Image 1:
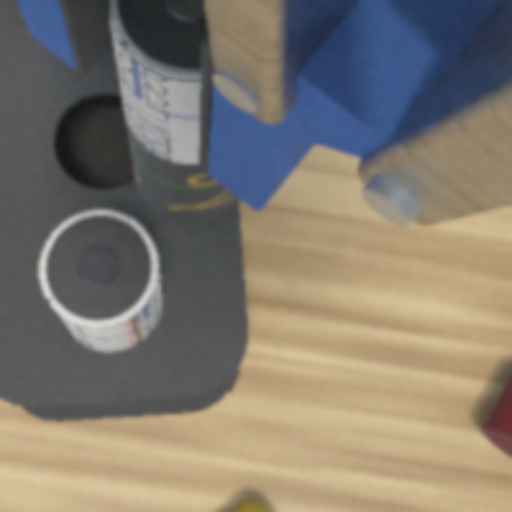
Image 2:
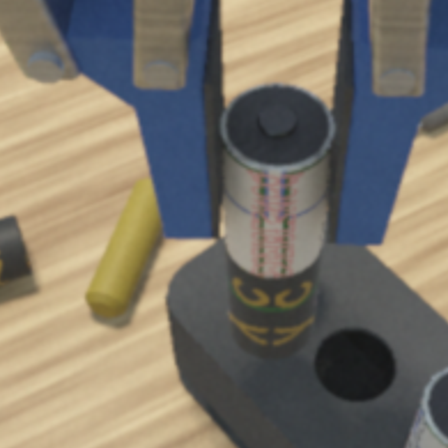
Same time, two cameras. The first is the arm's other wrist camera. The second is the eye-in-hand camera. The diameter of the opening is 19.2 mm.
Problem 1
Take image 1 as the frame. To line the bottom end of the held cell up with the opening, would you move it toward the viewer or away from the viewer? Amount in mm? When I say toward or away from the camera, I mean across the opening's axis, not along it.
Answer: 13.7 mm away

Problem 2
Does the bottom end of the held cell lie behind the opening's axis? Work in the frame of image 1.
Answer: No

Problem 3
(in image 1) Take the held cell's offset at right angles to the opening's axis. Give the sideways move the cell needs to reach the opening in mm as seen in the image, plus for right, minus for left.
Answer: -14.2 mm

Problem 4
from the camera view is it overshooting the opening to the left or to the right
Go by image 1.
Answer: to the right

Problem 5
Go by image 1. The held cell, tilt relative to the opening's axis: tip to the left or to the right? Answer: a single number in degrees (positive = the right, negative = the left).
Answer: 0
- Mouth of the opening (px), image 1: (104, 139)
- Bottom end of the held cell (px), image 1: (190, 169)
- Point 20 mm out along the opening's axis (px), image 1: (96, 103)
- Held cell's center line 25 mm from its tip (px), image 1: (191, 119)
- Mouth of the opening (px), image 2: (355, 363)
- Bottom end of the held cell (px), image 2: (271, 321)
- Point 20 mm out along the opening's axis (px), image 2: (363, 322)
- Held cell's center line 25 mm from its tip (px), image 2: (273, 259)
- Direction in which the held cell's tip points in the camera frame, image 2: [-0.02, 0.57, 0.82]
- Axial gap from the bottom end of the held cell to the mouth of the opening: 20.7 mm
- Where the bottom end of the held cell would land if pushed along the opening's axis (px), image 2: (269, 364)
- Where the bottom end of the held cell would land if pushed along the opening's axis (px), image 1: (190, 201)
